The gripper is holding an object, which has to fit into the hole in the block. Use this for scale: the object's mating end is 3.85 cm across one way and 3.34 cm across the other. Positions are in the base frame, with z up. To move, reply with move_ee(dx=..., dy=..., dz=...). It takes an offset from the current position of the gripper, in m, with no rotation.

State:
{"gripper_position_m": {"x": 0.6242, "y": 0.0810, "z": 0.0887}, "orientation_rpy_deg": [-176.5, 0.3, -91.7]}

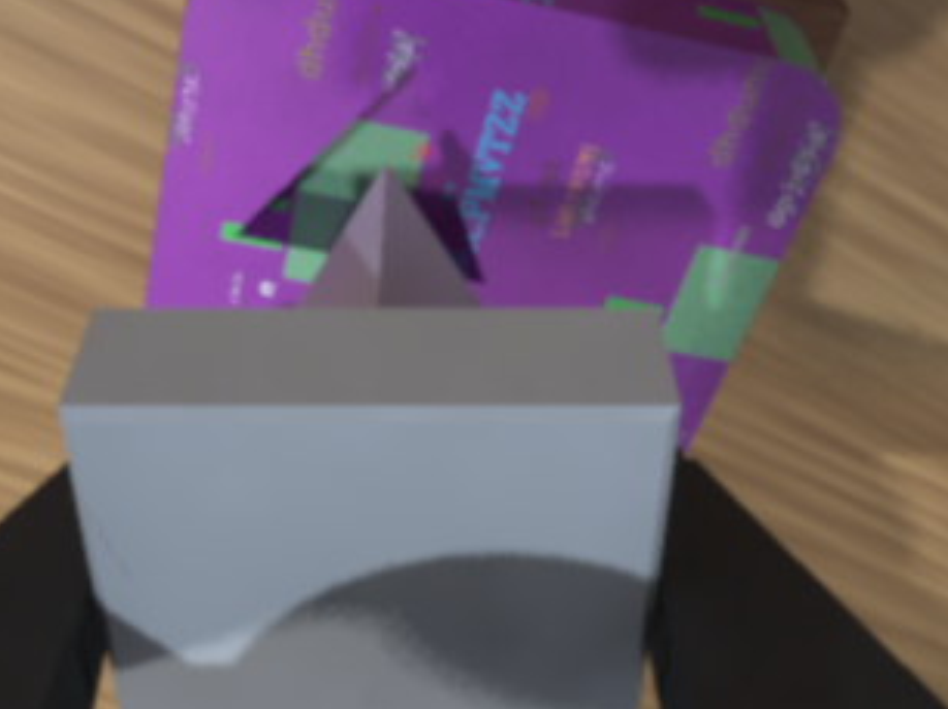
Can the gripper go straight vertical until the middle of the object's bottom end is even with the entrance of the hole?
move_ee(dx=0.0000, dy=0.0000, dz=-0.0329)

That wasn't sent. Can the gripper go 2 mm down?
move_ee(dx=0.0000, dy=0.0000, dz=-0.0020)
